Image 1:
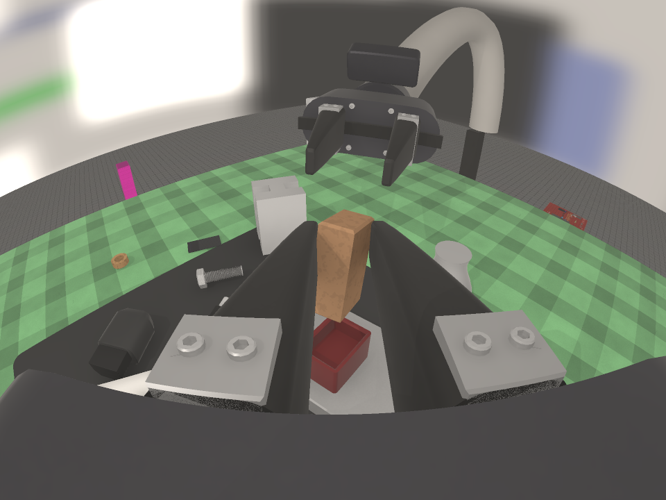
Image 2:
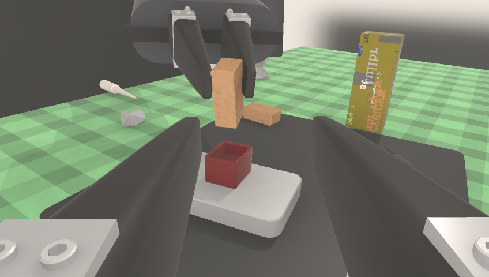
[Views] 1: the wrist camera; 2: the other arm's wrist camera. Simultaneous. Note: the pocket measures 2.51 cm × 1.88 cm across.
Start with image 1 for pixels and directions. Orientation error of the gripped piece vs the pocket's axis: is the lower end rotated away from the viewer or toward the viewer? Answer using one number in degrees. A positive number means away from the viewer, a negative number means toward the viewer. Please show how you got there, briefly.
Lower end at (335, 306)
30 mm back along its center line: (345, 241)
If it were straight, that would be at (337, 248)
The difference has a component of 8.3 px away from the viewer
At about 1.55 px/mm, that's 8.3 / 1.55 = 5.4 mm
Its top leans asin(5.4 / 30) = 10° that way, so its lower end points toward the viewer
=> -10
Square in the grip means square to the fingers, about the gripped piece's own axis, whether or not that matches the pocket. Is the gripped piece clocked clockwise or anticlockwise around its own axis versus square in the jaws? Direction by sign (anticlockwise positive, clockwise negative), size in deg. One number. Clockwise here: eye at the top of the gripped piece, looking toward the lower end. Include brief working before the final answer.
Across its lower end, its midline runs from (322, 301) to (348, 311)
Square in the fingers, that would run from (321, 305) to (349, 307)
So it's rolled about 26° clockwise
=> -26
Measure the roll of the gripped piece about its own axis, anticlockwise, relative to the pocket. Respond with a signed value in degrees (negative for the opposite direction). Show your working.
Across its lower end, its midline runs from (322, 301) to (348, 311)
Matched to the pocket, that would run from (324, 300) to (347, 312)
So it's rolled about 10° anticlockwise
=> +10
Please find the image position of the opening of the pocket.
(334, 340)
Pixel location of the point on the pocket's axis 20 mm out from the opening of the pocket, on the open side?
(335, 311)
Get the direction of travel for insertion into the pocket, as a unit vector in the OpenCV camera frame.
[-0.02, 0.82, 0.57]
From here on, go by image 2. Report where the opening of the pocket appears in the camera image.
(229, 151)
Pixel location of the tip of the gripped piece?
(230, 120)
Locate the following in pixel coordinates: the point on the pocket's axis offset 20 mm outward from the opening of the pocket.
(229, 124)
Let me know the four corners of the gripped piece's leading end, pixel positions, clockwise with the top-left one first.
(225, 112), (242, 114), (235, 128), (217, 126)
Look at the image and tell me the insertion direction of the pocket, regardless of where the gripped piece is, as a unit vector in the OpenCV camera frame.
[-0.04, 0.91, 0.41]
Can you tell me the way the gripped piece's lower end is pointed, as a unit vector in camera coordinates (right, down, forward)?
[0.02, 0.81, 0.58]
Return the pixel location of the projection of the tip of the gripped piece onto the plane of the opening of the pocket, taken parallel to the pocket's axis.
(229, 151)
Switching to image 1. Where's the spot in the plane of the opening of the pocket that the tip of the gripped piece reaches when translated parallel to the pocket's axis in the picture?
(334, 340)
